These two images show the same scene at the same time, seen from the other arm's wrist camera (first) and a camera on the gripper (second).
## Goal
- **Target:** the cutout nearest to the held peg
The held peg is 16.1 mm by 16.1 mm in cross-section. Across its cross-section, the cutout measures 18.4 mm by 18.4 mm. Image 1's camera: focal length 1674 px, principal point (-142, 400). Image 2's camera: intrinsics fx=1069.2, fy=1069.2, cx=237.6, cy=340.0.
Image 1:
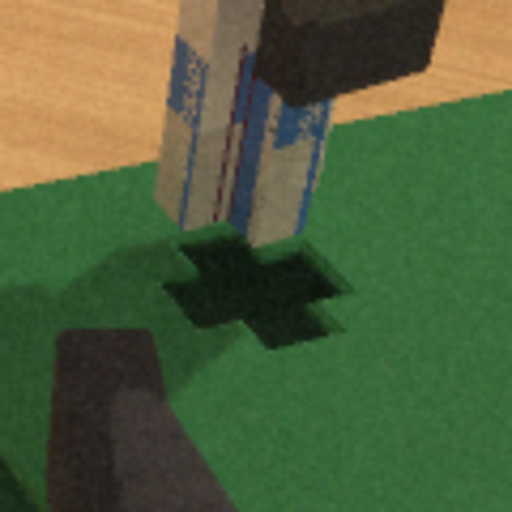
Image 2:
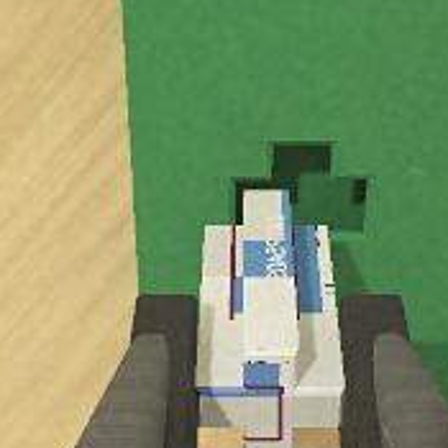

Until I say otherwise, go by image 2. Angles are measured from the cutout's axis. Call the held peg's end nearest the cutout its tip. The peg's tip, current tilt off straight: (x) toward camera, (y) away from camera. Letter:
x

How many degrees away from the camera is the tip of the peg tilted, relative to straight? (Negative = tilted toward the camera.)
-6°

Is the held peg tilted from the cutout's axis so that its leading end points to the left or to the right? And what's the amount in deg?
Right, 1°

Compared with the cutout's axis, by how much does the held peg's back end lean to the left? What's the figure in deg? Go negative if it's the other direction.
1

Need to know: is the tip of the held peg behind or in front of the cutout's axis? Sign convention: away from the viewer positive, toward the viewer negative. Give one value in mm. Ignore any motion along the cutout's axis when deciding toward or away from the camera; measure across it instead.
0.9

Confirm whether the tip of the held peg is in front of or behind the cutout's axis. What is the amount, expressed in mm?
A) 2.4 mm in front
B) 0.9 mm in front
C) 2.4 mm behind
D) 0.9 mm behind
D

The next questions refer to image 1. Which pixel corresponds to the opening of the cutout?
(254, 283)

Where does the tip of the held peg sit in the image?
(234, 198)

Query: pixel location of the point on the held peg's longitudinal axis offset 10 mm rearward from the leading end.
(248, 120)

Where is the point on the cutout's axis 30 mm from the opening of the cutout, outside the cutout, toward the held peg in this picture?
(329, 35)

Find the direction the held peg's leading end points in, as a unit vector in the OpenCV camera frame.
[0.02, 0.71, 0.71]

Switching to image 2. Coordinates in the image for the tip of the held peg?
(265, 242)

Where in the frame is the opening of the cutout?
(300, 209)

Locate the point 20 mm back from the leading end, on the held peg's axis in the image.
(267, 331)

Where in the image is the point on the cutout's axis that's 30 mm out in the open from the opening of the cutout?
(313, 316)

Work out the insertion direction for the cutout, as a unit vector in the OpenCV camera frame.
[0.00, -0.52, 0.85]

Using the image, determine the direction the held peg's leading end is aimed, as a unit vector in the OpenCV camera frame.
[0.01, -0.60, 0.80]

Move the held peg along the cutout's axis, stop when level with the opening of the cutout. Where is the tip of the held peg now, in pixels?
(264, 217)

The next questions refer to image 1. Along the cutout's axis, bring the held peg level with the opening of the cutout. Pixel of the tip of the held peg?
(218, 257)
